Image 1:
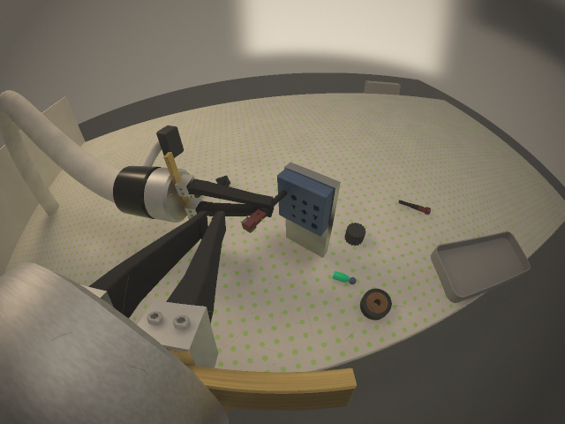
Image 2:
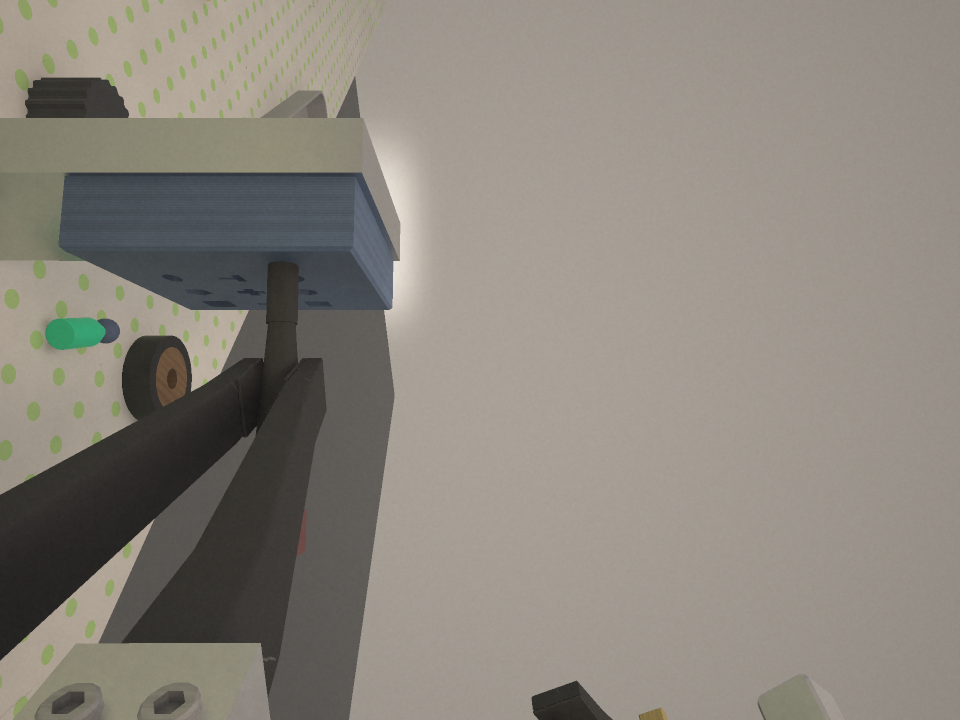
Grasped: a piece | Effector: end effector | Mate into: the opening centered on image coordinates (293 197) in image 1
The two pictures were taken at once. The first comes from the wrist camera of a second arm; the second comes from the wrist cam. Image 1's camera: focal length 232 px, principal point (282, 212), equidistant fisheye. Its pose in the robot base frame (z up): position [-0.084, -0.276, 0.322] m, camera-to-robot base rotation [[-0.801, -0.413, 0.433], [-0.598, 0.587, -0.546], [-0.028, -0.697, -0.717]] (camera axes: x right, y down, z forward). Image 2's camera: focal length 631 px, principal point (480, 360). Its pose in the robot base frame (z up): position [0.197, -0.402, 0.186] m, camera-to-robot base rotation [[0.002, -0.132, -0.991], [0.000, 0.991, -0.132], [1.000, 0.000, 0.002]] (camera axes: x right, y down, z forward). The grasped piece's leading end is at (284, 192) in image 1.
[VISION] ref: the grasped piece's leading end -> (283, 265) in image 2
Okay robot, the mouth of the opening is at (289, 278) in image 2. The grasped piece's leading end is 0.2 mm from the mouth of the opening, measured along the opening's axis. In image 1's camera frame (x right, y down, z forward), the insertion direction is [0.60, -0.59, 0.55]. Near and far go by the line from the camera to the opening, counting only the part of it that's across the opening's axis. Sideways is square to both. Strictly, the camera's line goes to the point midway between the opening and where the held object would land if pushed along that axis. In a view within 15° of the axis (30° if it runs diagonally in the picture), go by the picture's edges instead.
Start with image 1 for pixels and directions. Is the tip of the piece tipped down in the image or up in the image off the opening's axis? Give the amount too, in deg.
0°
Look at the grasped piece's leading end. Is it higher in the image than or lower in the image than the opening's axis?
Higher
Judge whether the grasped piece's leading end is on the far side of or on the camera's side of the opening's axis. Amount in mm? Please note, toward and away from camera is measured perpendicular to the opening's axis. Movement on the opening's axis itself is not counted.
5 mm to the far side
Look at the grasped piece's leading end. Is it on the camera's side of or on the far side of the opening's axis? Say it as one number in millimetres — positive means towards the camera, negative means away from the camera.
-5
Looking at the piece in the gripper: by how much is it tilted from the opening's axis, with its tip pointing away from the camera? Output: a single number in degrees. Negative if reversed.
1
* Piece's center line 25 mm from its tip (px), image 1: (272, 203)
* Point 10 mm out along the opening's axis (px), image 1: (288, 202)
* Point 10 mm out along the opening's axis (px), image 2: (287, 314)
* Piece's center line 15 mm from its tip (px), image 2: (281, 324)
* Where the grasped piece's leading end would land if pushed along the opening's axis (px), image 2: (283, 264)
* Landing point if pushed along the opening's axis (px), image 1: (284, 192)
